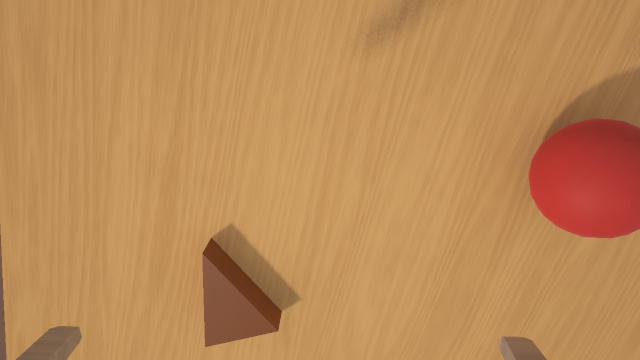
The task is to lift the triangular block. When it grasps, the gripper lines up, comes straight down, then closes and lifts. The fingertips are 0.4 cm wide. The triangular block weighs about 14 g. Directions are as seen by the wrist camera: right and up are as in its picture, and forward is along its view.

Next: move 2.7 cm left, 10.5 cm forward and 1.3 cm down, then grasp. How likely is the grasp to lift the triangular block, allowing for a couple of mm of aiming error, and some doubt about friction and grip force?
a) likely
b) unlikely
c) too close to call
a

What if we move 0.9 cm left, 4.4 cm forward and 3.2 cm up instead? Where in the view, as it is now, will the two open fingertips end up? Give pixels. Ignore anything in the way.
(128, 192) and (414, 196)

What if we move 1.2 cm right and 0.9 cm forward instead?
(148, 319) and (533, 327)
